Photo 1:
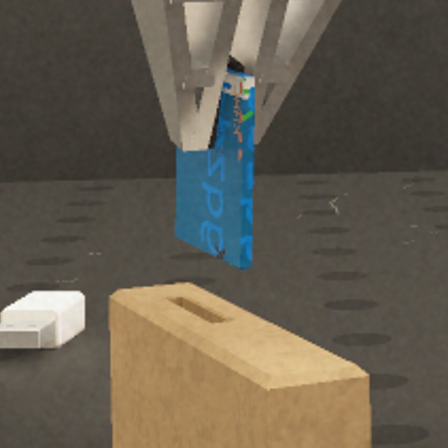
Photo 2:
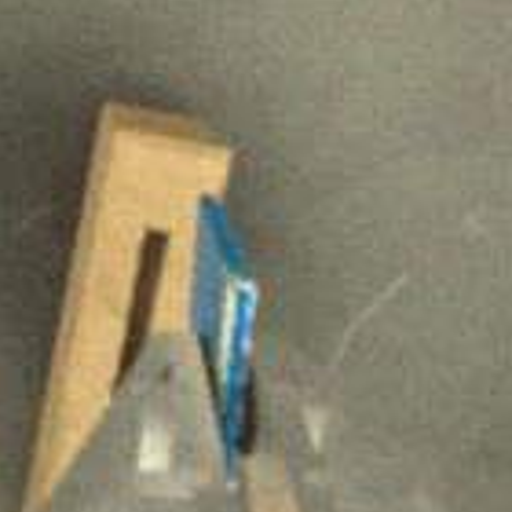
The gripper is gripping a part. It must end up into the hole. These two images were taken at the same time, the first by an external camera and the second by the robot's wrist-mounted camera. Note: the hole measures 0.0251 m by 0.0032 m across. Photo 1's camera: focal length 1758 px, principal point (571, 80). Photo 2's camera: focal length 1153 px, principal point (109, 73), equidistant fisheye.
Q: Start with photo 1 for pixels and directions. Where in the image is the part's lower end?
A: (212, 252)
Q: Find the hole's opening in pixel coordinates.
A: (197, 308)
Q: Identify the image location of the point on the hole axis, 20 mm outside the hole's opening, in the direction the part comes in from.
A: (194, 187)
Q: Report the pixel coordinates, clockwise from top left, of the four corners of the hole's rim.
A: (164, 296), (182, 294), (232, 320), (213, 322)
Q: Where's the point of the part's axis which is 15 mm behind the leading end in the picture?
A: (213, 166)
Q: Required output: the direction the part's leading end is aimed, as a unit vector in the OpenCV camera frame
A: [-0.05, 0.99, 0.16]
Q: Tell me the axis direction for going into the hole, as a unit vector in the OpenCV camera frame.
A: [0.00, 1.00, 0.07]
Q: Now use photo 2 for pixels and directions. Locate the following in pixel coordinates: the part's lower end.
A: (199, 287)
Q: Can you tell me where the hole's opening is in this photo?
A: (138, 322)
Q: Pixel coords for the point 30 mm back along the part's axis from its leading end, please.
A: (229, 393)
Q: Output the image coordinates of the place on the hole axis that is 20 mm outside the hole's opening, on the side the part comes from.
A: (151, 373)
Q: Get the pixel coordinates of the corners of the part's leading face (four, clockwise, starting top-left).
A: (198, 193), (216, 194), (199, 375), (182, 374)
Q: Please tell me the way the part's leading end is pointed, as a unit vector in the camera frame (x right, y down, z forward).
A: [-0.03, -0.17, 0.98]
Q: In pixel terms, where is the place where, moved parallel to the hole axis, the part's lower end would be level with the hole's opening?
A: (191, 272)
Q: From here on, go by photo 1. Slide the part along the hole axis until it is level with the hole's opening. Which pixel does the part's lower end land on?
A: (213, 296)
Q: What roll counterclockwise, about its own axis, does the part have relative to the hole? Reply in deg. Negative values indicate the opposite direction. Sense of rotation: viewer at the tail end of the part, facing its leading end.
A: +8
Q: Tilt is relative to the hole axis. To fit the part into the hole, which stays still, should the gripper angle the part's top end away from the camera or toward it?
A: Angle the top end 6 degrees away from the camera.
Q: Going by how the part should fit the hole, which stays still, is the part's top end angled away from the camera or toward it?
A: The top end is angled 6 degrees toward the camera.
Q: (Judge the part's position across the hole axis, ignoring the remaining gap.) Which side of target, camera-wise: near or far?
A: Far.
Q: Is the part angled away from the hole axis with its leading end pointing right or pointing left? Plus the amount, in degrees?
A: left, 2 degrees
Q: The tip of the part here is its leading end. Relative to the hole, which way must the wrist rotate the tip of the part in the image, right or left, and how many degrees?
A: Right, 2 degrees
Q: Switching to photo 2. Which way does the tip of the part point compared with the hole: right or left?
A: Right
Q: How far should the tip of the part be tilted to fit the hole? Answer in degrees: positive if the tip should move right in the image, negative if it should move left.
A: -3°
